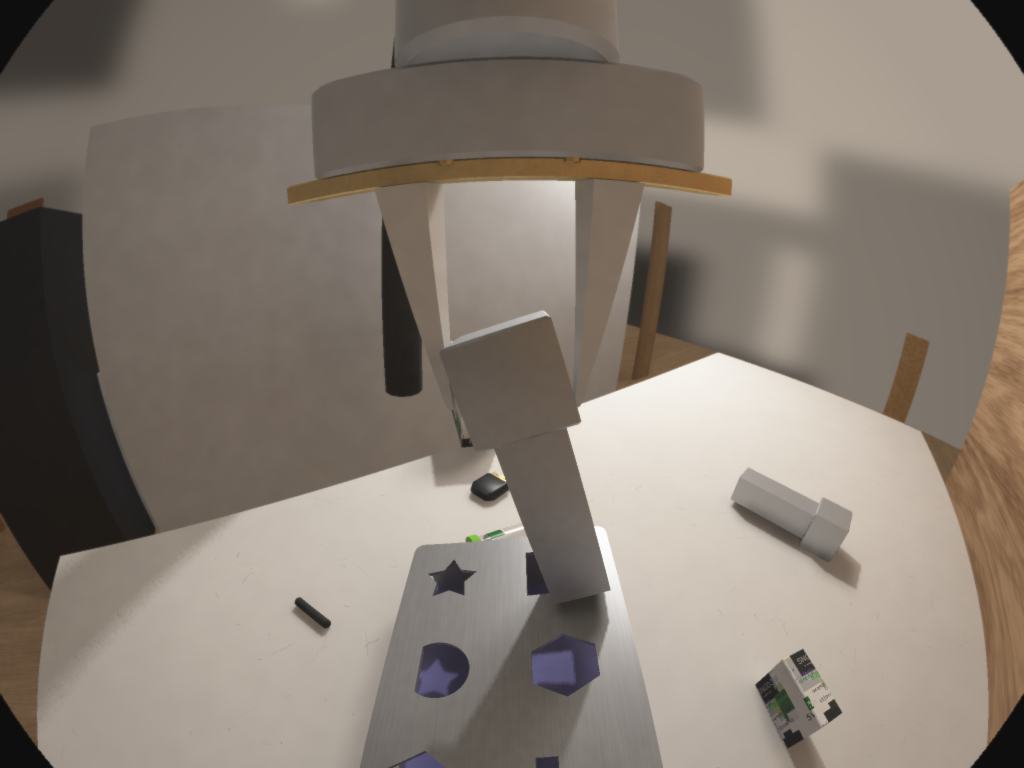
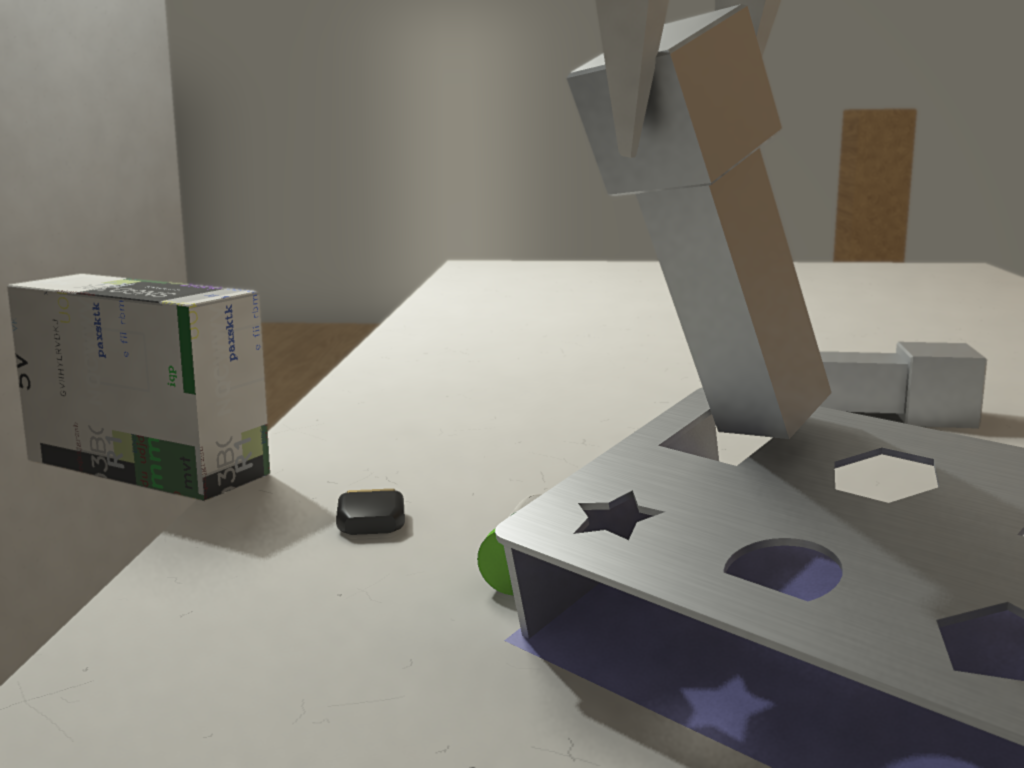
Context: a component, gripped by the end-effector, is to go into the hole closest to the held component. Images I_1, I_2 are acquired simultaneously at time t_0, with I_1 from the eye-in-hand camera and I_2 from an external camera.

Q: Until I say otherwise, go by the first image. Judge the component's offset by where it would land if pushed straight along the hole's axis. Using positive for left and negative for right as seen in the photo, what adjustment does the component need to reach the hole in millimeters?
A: +11 mm
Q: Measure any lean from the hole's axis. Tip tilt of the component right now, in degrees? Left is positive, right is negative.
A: -9°
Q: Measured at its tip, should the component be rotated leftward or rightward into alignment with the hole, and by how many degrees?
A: Leftward, 9°
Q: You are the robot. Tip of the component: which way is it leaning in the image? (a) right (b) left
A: a
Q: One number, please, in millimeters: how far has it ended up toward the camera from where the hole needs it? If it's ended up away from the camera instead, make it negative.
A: +12 mm
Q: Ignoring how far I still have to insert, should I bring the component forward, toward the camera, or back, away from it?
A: I should bring it back.
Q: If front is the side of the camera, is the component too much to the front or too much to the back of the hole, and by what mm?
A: Too much to the front, 12 mm.
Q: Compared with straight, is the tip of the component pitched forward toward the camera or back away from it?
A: The tip is pitched forward toward the camera.
